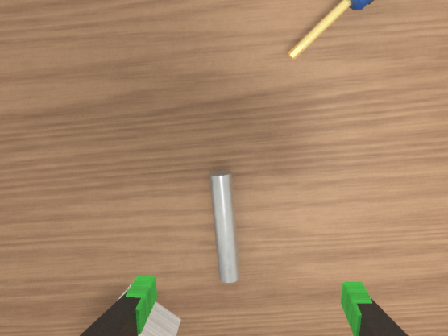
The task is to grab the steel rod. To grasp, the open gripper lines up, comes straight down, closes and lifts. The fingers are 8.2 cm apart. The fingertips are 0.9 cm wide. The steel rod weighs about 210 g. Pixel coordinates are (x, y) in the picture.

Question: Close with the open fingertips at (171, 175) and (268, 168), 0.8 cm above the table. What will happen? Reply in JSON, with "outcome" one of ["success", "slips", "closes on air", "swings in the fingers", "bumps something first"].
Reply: {"outcome": "success"}
